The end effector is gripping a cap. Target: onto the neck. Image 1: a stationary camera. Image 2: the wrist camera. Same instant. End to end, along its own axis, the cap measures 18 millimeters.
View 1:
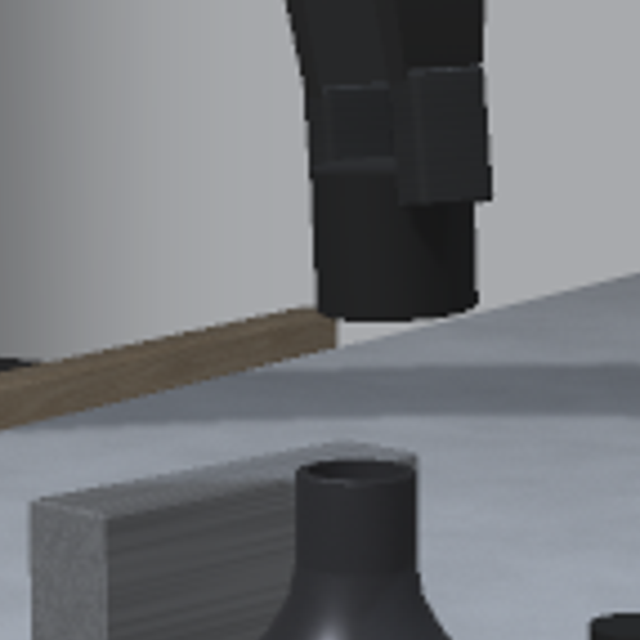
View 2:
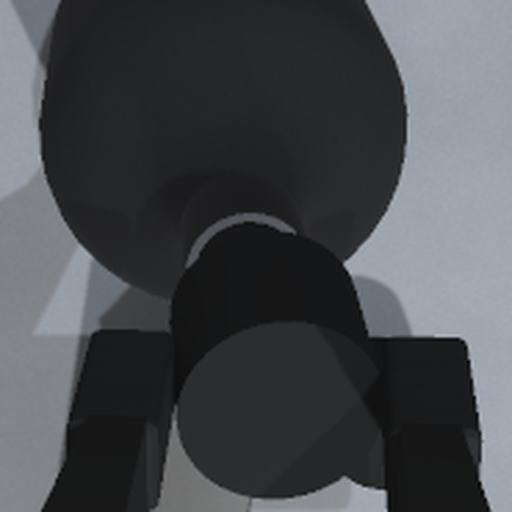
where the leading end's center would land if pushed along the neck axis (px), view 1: [395, 467]

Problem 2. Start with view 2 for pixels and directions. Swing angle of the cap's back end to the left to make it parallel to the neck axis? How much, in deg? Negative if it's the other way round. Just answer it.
+0.2
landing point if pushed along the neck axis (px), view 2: [249, 230]
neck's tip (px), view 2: [248, 270]

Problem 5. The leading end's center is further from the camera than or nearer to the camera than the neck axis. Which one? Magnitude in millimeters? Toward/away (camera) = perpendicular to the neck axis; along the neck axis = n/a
5.2 mm nearer
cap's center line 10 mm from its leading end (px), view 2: [273, 364]
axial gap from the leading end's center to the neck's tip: 20.7 mm
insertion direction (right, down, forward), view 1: [-0.01, 0.98, 0.19]
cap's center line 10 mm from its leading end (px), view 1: [393, 230]
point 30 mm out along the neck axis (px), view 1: [358, 237]

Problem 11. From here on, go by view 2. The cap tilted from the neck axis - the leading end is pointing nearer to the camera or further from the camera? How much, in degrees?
3.7° nearer

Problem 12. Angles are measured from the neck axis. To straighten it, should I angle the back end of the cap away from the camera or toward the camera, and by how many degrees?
Toward the camera, 3.7 degrees
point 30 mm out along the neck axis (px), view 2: [269, 401]
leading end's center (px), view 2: [264, 312]
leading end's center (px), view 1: [397, 308]
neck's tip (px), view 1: [356, 470]

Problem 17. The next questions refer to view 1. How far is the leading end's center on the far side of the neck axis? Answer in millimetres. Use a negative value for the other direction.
+1.9

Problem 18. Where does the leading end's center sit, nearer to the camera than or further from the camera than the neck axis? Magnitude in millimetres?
1.9 mm further
